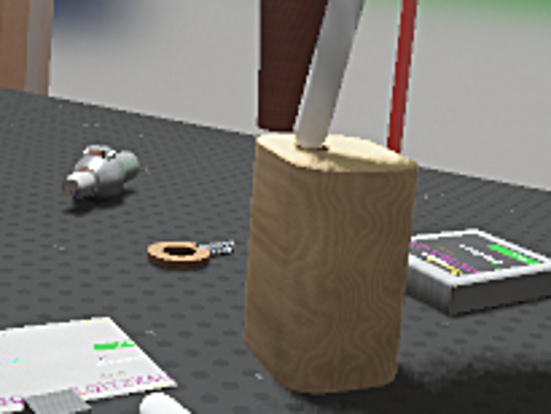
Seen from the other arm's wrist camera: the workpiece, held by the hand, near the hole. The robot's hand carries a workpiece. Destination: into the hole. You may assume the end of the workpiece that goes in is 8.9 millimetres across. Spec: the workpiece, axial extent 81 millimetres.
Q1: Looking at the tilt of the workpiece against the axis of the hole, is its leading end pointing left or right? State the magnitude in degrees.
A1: 10° left
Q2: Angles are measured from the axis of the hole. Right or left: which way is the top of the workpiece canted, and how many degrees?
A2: Right, 10 degrees
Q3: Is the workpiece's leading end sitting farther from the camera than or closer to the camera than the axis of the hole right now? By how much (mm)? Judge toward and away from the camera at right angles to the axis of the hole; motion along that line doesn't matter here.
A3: Unclear from this view: somewhere between 10 mm closer and 7 mm farther. I'd look again from closer, or from another side.
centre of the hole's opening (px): (312,146)
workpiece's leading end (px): (306,148)
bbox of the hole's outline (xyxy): [293, 142, 330, 150]
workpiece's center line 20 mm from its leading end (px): (326,74)
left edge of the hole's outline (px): (293,144)
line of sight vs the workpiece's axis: 78°
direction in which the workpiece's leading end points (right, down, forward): [-0.28, 0.94, 0.18]
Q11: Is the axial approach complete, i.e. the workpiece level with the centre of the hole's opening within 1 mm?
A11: yes
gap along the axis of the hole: 0 mm
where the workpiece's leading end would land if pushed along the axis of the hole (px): (306,149)
